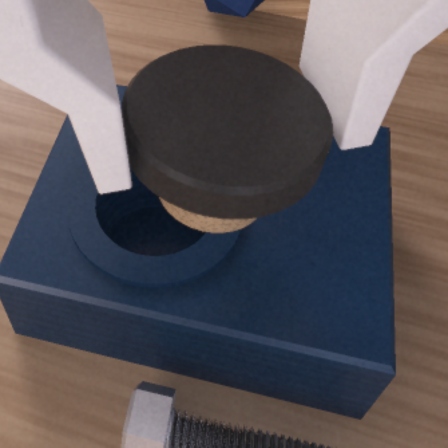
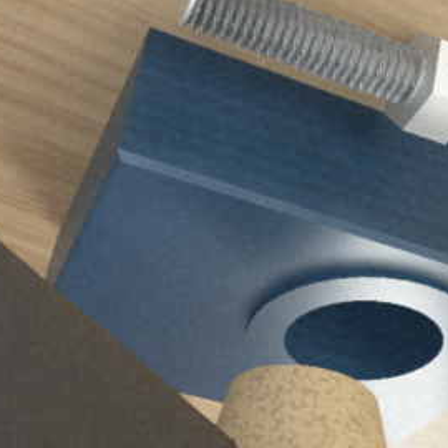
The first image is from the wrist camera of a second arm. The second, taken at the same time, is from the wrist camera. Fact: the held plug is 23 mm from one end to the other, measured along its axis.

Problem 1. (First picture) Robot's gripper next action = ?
Tilt the held plug's rear end 4° to the left and 3° toward the viewer, pivoting on its leading end. Move the held plug 12.6 mm to the left and 4.5 mm away from the viewer. Then guide it straight in.
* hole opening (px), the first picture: (154, 202)
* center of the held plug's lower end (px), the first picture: (211, 186)
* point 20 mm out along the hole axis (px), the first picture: (153, 148)
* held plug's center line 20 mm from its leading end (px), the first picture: (224, 120)
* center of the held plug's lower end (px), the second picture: (302, 399)
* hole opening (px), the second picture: (362, 343)
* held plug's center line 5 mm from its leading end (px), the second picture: (300, 433)
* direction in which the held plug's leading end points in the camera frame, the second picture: [0.12, -0.65, 0.75]
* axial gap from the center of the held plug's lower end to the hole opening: 13.7 mm
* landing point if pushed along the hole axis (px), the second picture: (302, 318)
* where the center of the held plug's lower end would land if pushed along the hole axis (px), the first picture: (208, 221)
